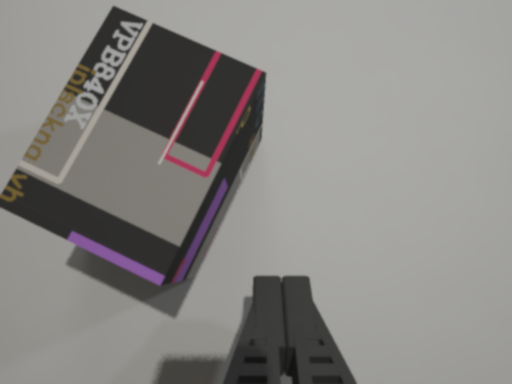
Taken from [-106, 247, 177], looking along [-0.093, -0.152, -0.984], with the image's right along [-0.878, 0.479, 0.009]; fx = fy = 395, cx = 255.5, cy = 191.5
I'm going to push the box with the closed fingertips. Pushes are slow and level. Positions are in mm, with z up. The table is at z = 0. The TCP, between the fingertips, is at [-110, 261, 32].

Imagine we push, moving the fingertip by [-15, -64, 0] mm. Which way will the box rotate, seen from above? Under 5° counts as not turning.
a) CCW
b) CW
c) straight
a

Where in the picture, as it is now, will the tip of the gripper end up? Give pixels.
[234, 121]

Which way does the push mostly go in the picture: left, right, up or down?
up

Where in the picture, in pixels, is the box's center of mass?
[160, 164]

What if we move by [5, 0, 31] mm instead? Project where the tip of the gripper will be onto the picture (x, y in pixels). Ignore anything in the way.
[272, 307]

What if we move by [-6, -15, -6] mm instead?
[273, 247]

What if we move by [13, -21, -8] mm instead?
[223, 258]

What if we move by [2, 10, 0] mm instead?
[288, 318]
